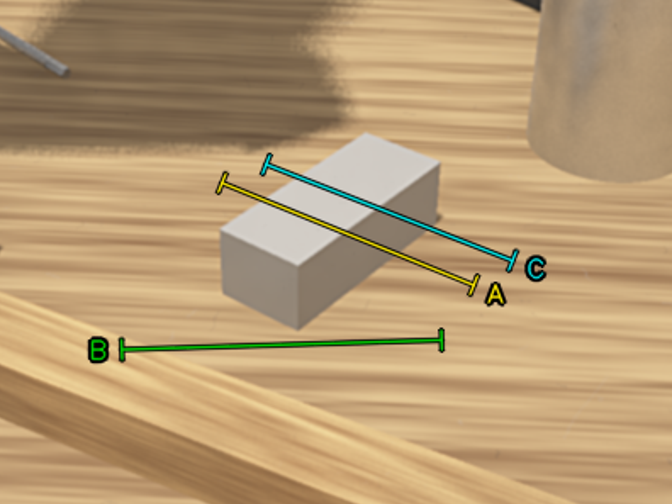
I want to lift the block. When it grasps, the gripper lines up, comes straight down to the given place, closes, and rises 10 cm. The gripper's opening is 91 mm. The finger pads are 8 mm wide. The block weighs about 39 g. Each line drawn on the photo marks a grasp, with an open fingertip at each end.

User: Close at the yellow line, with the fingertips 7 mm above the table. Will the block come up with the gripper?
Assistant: Yes.
